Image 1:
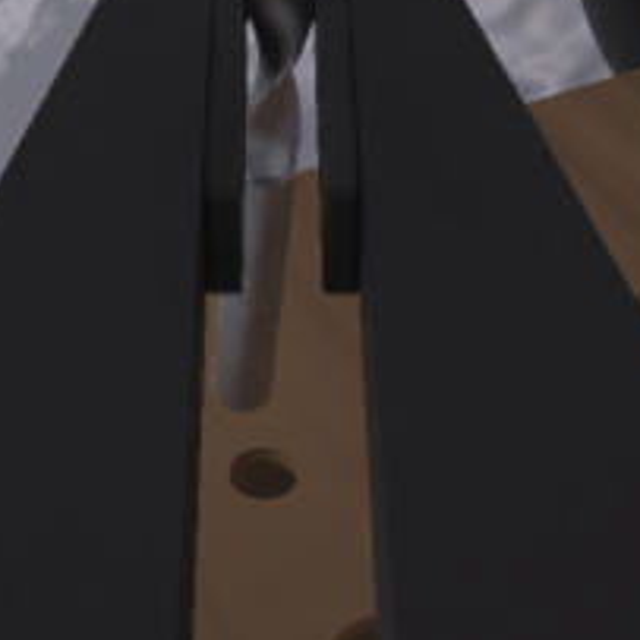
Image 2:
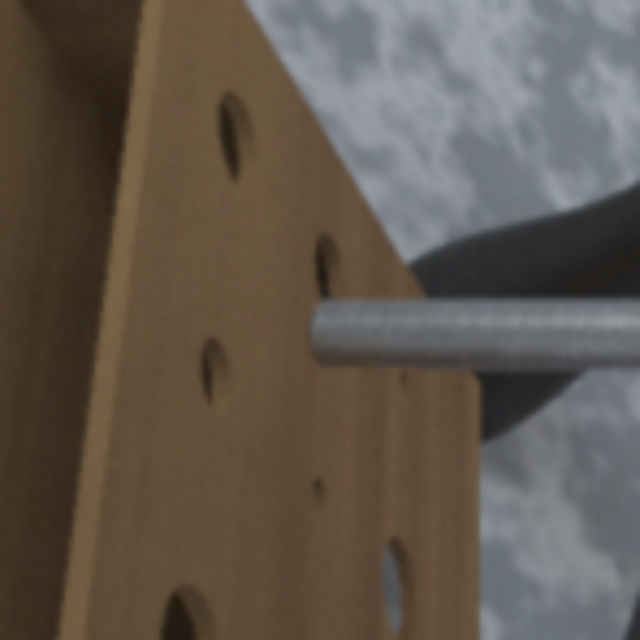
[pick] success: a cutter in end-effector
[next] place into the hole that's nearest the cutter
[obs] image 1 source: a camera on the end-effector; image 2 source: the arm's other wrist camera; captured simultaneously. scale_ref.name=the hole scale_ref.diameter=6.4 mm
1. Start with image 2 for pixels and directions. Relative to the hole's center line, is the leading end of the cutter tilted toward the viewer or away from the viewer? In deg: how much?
Away, 5°

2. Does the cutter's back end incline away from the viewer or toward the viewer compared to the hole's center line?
Toward

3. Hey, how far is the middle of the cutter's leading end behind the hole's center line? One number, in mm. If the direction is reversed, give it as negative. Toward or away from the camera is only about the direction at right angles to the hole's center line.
0
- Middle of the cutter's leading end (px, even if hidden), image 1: [241, 390]
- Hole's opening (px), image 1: [263, 472]
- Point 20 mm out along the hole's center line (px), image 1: [260, 299]
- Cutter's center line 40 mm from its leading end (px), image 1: [274, 55]
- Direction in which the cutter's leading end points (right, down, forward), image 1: [-0.06, 0.81, 0.59]
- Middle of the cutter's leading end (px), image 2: [319, 333]
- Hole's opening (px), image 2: [216, 375]
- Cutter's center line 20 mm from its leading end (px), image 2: [559, 334]
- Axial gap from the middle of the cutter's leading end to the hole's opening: 9 mm
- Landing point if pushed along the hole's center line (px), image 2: [212, 350]
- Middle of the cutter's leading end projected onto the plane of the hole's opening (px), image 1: [243, 465]

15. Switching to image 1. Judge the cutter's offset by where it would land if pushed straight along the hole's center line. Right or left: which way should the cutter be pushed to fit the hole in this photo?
It should be pushed to the right.

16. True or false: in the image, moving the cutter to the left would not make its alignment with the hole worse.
False
